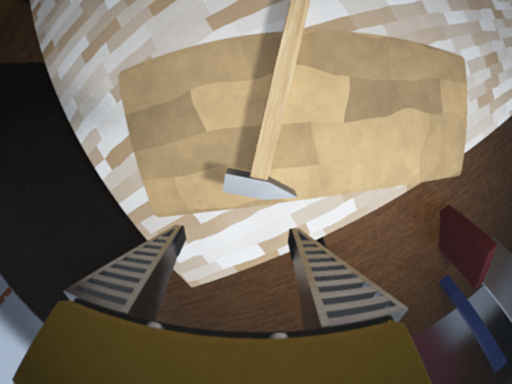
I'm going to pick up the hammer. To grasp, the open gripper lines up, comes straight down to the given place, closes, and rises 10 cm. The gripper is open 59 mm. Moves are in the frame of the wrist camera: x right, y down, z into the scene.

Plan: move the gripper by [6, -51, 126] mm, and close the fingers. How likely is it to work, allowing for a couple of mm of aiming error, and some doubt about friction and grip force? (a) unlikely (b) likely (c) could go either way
c

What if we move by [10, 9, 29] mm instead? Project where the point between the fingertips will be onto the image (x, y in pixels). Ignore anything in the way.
[253, 239]

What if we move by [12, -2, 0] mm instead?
[256, 230]

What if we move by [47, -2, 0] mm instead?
[317, 230]

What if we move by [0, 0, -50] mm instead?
[221, 264]

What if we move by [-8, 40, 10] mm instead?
[226, 289]

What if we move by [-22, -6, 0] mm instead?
[198, 222]

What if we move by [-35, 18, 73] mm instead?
[206, 236]

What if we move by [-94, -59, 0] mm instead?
[102, 141]
